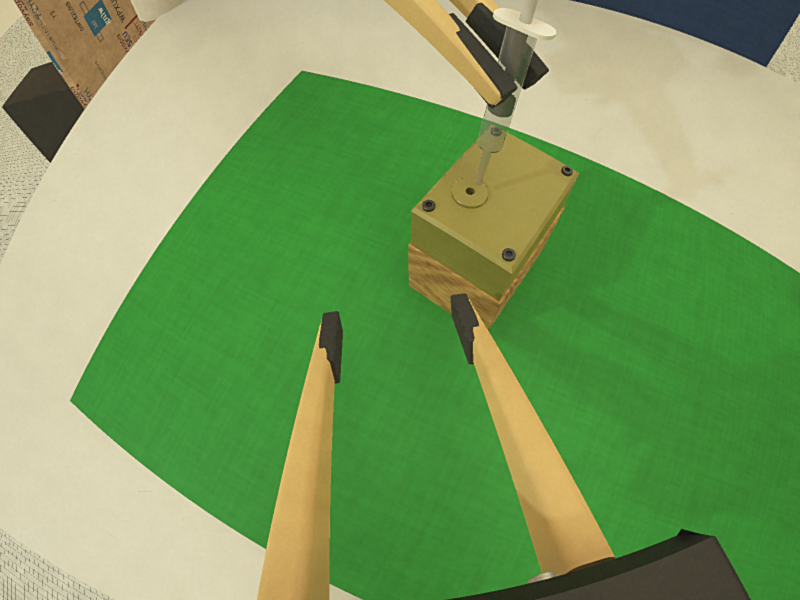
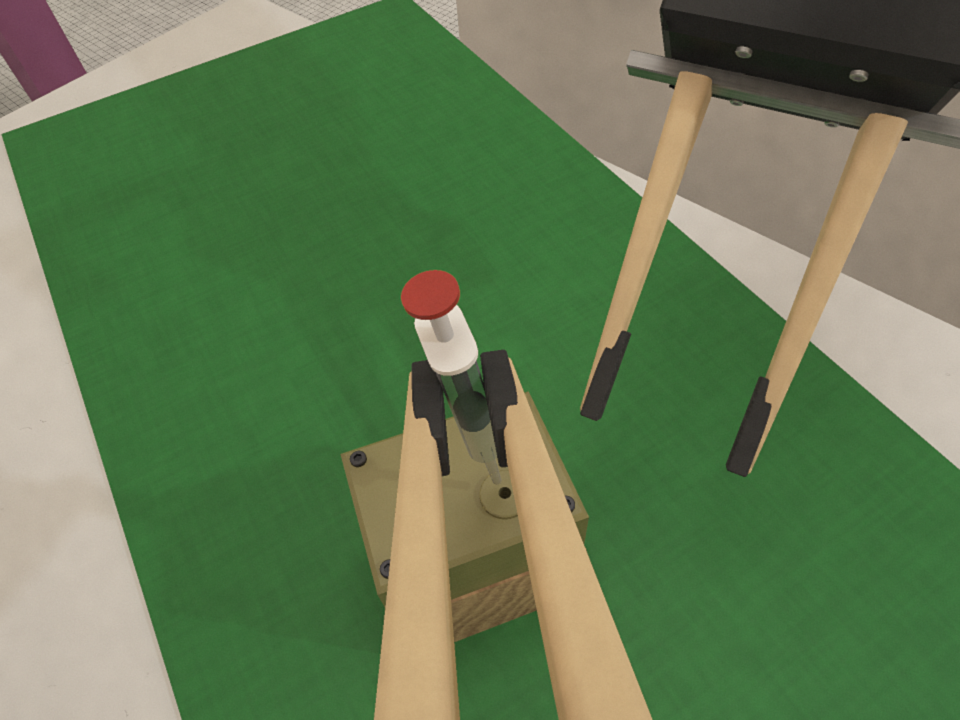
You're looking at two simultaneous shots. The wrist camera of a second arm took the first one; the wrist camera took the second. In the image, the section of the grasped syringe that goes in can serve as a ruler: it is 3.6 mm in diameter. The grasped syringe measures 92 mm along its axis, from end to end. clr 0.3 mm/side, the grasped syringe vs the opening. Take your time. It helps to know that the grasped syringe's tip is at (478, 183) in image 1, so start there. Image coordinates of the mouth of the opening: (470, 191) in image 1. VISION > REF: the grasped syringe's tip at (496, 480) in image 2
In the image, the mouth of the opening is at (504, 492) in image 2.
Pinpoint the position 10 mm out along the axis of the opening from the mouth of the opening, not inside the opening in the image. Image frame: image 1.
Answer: (472, 176)

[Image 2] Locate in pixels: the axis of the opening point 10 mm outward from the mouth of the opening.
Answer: (503, 478)

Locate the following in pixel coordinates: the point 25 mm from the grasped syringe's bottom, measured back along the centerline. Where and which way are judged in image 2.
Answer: (483, 443)

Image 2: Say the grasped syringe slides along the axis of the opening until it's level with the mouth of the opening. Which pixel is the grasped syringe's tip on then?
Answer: (497, 488)

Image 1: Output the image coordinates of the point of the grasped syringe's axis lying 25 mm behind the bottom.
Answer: (490, 140)

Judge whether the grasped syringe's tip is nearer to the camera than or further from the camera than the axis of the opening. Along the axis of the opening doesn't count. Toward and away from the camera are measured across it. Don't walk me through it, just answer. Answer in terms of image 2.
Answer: Further

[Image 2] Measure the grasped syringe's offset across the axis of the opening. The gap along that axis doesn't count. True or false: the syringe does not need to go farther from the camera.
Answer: True

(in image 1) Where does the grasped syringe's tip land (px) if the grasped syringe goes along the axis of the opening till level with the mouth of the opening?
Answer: (476, 191)

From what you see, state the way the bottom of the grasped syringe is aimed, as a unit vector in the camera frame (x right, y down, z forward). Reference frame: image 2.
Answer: [0.17, 0.56, 0.81]

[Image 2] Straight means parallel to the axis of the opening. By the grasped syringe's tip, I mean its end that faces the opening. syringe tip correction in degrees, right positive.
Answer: -7

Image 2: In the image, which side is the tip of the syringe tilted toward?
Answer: Right

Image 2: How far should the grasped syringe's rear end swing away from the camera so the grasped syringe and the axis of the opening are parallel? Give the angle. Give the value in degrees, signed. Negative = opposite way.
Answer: 1

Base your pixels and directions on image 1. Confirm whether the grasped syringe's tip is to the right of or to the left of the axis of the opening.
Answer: Right
